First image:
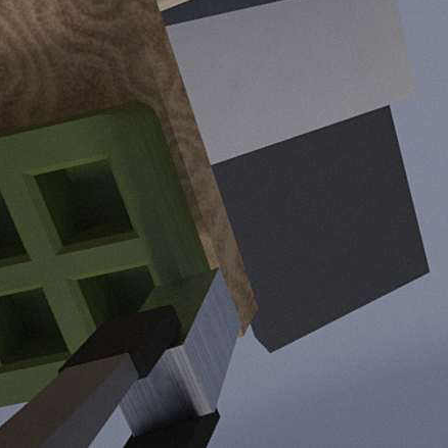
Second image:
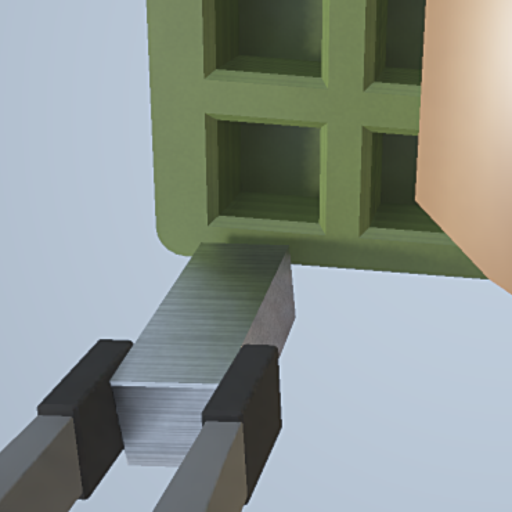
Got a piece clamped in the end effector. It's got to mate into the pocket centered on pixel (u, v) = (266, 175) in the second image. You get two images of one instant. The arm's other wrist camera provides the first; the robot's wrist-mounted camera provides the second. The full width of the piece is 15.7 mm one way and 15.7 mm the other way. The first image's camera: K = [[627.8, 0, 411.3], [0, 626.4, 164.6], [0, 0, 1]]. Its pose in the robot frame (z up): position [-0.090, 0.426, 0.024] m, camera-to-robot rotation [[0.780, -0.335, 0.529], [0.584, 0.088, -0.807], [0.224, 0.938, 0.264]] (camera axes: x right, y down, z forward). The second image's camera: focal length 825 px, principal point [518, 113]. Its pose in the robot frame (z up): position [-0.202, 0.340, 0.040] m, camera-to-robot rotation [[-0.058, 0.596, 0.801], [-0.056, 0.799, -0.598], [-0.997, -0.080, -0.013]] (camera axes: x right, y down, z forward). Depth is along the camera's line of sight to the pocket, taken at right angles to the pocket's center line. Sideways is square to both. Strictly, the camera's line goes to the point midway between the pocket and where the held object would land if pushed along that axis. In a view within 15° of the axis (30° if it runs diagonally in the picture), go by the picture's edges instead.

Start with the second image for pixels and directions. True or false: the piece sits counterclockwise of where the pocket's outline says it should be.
True.

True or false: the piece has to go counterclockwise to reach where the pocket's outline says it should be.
False.

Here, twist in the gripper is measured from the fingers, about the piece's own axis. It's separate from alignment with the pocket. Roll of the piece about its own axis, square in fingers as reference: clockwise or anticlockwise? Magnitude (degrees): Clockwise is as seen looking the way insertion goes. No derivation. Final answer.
0°

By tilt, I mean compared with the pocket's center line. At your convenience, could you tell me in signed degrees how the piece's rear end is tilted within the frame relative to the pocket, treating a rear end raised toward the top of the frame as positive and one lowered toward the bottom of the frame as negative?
-8°

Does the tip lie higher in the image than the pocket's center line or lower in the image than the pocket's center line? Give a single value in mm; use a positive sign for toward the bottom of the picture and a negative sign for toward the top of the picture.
19.5

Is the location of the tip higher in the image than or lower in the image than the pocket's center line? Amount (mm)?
19.5 mm lower

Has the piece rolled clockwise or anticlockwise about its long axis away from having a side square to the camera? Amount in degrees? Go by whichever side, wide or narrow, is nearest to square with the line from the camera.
28° anticlockwise

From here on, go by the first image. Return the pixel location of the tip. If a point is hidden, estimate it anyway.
[199, 304]

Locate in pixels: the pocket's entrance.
[121, 308]

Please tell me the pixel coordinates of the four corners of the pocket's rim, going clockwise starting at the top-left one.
[73, 282], [144, 267], [169, 333], [100, 347]

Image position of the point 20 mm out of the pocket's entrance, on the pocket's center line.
[79, 354]

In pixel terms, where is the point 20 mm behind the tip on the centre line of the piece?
[179, 346]

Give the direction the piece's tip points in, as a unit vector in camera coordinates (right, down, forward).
[-0.12, -0.23, 0.97]

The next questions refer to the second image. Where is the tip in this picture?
[250, 279]

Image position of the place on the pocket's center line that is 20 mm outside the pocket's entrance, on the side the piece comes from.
[227, 220]

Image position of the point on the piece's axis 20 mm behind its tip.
[212, 352]

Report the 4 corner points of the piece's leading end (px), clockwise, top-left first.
[204, 243], [287, 245], [294, 313], [213, 311]

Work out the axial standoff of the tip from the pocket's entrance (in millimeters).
1.7

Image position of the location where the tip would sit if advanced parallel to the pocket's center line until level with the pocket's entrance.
[253, 275]

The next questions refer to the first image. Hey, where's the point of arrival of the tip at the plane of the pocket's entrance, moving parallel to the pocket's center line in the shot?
[201, 301]

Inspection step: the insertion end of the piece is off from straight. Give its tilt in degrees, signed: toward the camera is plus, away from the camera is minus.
-7°

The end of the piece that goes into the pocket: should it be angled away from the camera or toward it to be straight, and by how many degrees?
Toward the camera, 7°
